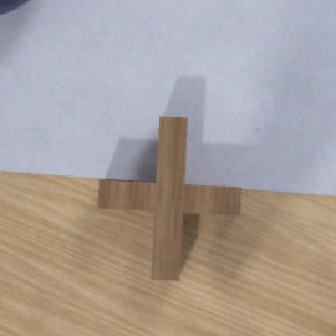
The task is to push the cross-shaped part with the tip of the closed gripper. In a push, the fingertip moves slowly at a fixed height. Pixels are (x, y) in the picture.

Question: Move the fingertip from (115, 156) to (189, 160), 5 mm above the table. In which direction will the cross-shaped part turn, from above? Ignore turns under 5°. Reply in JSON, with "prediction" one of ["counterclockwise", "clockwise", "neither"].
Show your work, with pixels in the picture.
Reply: In the picture, it goes mostly right.
The center of mass is at (169, 197).
The push's line passes above the center of mass.
Pushing right, above the center of mass, turns it clockwise.
Answer: {"prediction": "clockwise"}
